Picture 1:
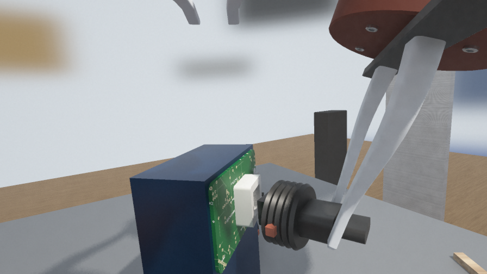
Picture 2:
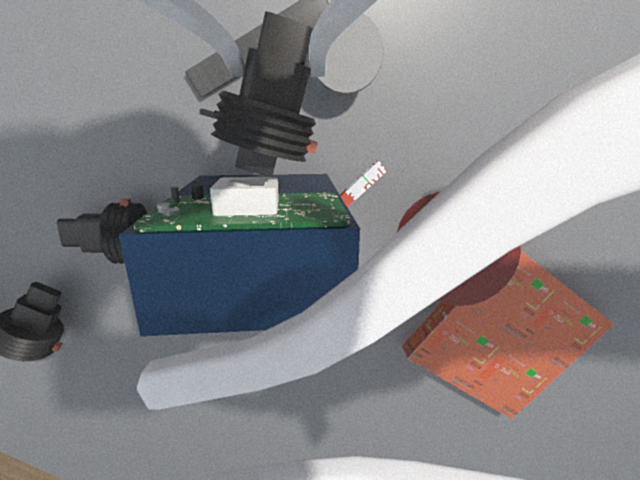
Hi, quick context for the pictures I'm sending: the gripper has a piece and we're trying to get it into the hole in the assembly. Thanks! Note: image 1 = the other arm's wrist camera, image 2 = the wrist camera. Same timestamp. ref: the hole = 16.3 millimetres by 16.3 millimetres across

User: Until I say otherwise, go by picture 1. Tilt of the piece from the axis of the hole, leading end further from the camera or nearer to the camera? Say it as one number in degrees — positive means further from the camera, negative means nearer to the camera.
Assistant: +15

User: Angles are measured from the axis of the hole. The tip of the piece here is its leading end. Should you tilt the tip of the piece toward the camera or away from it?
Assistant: toward

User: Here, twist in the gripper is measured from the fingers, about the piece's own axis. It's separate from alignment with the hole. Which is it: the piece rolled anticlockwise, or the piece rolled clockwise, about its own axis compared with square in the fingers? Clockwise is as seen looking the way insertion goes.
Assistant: anticlockwise

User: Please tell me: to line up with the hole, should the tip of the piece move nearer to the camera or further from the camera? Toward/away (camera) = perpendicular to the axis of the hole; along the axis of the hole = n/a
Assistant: further

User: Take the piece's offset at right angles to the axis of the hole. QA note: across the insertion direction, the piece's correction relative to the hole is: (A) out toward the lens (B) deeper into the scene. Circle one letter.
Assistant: B
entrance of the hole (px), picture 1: (257, 199)
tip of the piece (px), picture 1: (263, 207)
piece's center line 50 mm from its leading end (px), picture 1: (347, 225)
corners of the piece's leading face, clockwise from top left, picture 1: (256, 200), (268, 191), (270, 212), (258, 223)
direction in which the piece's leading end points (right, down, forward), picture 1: [-0.83, -0.04, 0.56]
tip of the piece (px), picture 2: (254, 169)
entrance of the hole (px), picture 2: (246, 182)
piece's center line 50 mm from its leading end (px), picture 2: (283, 48)
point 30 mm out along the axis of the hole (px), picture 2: (241, 109)
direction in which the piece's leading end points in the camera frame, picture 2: [-0.28, 0.91, 0.31]
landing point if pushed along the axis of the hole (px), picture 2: (255, 181)
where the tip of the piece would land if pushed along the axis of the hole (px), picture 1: (255, 206)

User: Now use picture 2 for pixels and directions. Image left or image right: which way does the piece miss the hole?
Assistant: Image right

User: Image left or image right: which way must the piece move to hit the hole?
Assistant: Image left
